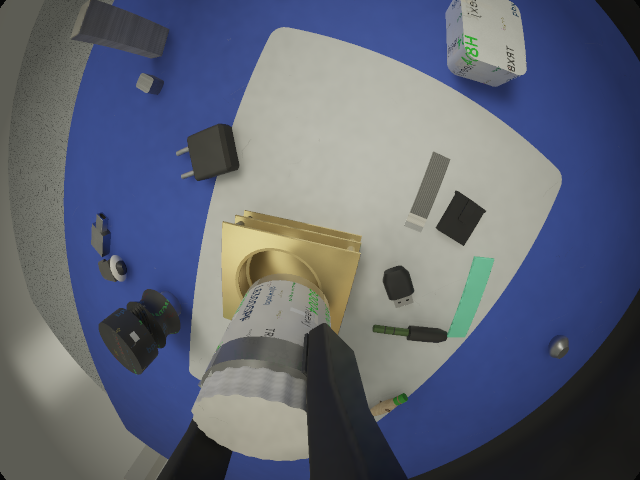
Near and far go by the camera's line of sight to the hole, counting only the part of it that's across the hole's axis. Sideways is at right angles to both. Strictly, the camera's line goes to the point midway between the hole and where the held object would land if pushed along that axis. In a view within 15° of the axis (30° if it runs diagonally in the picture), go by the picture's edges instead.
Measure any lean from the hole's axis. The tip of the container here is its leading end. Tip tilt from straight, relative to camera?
7° away from the camera.

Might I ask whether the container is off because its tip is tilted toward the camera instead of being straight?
No

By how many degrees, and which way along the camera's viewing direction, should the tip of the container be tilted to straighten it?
7° toward the camera

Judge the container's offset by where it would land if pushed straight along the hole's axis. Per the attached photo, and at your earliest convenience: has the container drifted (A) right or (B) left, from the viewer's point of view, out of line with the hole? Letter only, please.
A

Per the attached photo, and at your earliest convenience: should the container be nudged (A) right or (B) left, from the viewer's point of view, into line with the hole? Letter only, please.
B

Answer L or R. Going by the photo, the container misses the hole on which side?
R

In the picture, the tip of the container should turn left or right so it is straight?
right
